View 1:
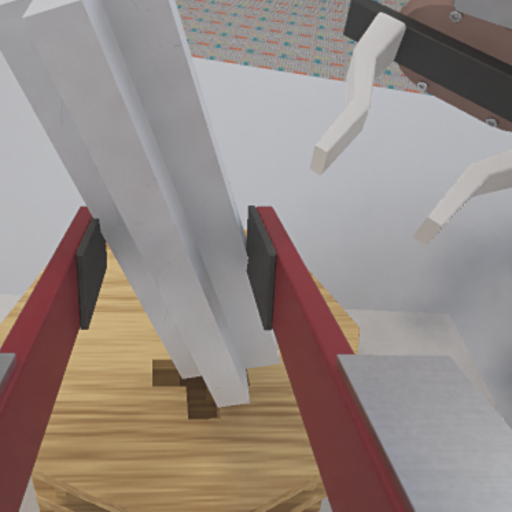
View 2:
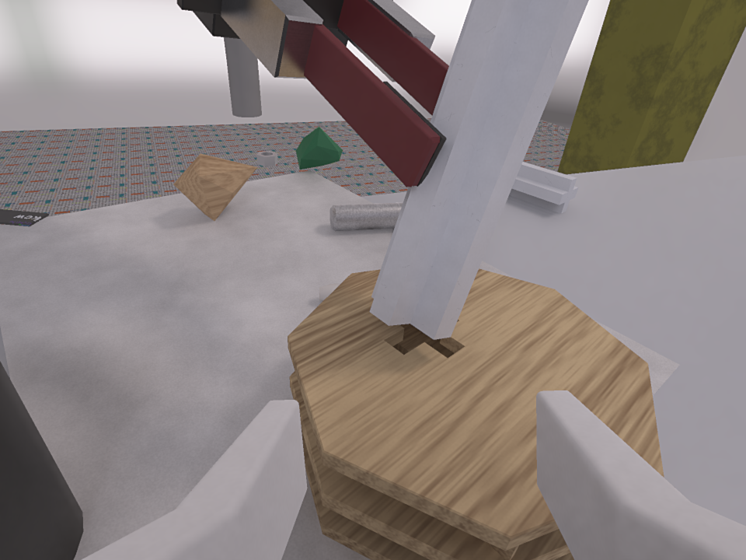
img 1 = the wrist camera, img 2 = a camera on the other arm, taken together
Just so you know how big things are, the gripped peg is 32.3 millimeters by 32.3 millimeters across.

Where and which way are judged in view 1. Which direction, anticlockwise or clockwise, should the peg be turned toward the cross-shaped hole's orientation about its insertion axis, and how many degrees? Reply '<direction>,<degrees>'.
anticlockwise,3
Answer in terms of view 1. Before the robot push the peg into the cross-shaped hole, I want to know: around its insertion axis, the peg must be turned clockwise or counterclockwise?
Counterclockwise
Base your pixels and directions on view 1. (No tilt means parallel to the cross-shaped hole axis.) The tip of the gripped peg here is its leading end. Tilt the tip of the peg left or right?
Left
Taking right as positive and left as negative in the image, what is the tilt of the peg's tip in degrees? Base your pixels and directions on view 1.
19°
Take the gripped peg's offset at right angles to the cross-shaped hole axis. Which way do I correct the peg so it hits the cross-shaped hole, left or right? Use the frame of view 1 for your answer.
left
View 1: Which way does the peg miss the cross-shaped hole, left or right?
right
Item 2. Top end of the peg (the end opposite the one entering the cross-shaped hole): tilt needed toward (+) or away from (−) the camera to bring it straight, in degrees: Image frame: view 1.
-6°
